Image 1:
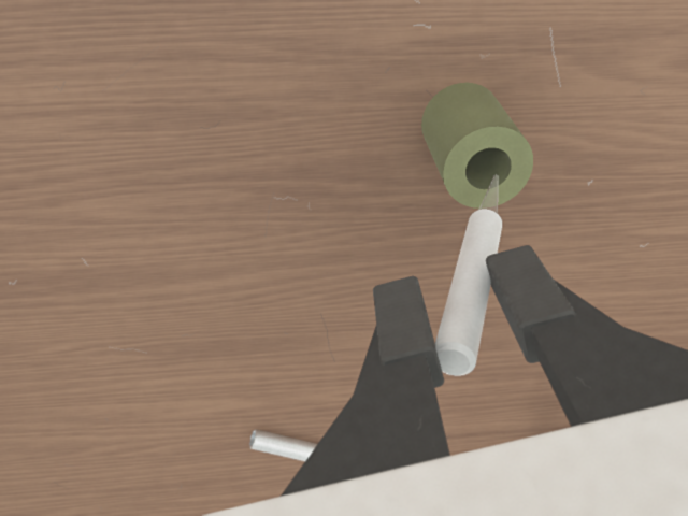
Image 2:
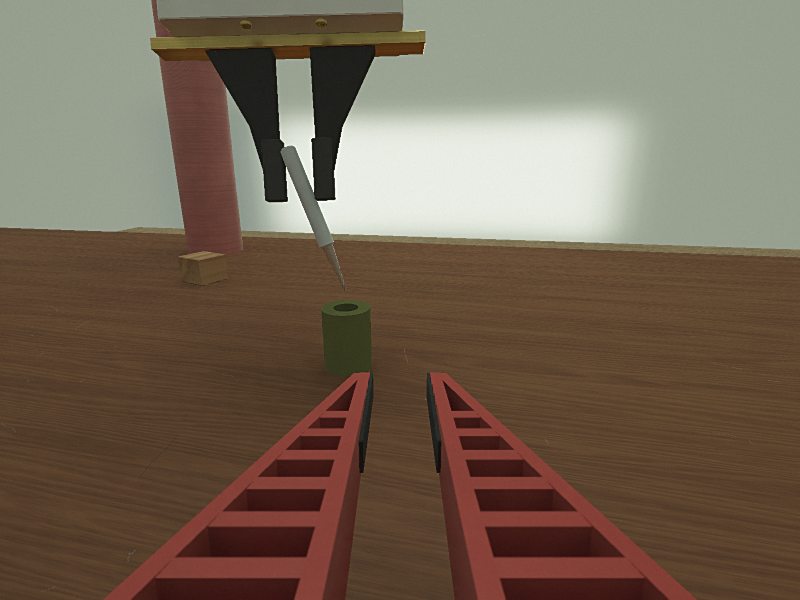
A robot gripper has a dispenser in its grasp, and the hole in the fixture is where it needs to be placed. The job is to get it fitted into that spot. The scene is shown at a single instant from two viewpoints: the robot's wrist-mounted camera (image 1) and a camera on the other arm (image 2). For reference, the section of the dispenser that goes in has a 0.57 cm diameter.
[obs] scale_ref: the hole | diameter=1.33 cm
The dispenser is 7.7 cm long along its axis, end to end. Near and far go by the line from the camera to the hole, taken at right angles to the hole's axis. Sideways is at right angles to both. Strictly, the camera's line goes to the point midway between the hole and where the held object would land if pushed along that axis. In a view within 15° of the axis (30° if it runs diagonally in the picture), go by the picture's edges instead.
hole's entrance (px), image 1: (488, 169)
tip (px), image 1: (496, 176)
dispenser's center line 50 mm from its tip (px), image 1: (472, 278)
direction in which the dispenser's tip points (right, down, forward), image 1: [0.28, -0.53, 0.80]
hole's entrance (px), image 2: (345, 307)
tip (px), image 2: (345, 290)
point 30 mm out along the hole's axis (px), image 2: (343, 251)
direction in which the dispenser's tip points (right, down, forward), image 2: [0.36, 0.92, 0.18]
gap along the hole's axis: 9 mm
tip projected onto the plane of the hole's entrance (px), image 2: (346, 306)
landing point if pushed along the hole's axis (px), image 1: (487, 162)

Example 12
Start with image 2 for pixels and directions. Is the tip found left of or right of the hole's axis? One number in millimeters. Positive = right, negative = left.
0

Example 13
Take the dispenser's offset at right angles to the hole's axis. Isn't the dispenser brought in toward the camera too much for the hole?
No

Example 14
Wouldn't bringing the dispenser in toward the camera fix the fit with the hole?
Yes

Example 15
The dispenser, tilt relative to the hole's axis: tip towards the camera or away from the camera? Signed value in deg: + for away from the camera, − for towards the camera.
-9

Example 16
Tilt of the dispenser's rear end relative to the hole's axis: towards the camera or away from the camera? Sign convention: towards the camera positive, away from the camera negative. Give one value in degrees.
-9

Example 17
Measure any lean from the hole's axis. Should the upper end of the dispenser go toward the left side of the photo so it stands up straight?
No

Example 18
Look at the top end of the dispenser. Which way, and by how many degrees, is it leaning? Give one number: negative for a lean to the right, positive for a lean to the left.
+19°

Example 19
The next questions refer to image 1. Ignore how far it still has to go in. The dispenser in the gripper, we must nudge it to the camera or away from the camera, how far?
Away from the camera, 2 mm.

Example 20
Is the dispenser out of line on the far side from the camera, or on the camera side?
On the camera side, 2 mm.

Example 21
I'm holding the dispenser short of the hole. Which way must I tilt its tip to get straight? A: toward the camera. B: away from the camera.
A

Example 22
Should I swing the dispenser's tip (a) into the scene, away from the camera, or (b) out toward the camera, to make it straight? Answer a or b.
b
